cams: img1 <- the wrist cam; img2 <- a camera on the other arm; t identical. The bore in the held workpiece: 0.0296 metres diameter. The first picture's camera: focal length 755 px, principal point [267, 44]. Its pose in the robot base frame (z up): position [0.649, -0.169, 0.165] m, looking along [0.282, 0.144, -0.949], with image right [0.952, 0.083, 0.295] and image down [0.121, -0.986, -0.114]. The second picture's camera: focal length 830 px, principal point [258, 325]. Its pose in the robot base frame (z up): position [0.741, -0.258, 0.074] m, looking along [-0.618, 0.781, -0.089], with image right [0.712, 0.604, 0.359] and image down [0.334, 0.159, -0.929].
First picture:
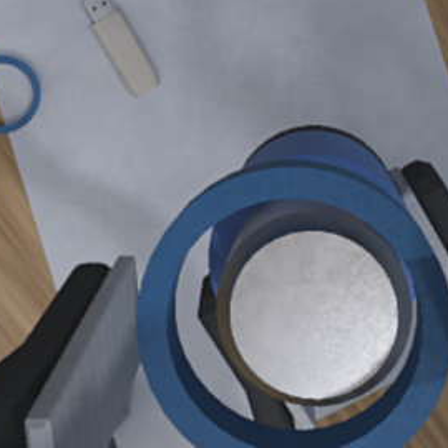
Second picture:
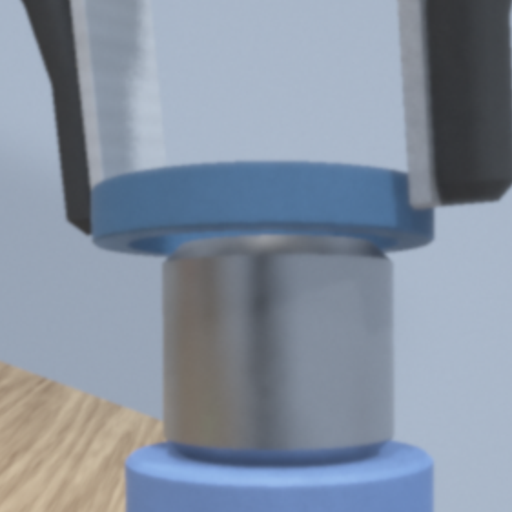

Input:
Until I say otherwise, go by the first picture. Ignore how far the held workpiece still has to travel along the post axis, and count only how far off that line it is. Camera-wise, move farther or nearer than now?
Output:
Farther

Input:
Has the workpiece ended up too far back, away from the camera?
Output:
No

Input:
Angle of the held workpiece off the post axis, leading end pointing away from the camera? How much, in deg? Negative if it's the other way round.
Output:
0

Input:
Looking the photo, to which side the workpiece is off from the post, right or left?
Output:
Left

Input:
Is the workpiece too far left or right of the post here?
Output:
left

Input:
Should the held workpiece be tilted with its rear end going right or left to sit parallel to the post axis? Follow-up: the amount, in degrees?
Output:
0°

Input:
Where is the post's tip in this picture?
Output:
[313, 315]

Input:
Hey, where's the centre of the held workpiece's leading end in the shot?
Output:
[294, 309]

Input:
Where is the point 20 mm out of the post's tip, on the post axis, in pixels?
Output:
[312, 391]

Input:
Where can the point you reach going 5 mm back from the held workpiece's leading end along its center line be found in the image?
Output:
[293, 324]

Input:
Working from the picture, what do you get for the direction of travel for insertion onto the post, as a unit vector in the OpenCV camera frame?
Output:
[0.06, -0.01, 1.00]

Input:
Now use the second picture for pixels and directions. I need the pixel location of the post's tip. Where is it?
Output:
[277, 245]

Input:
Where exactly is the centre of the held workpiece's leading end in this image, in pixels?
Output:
[263, 245]

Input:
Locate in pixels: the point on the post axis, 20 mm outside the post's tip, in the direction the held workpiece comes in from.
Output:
[275, 59]

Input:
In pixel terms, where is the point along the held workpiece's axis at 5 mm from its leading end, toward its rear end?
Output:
[262, 200]

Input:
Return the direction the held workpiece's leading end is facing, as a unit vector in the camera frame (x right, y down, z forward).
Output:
[0.01, 1.00, 0.00]

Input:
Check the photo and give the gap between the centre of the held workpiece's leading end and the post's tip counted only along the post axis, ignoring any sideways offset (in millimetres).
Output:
0.2 mm

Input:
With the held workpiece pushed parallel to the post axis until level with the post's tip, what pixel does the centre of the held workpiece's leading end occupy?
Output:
[263, 247]

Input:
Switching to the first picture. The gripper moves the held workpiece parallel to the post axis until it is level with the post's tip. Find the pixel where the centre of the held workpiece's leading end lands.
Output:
[294, 308]
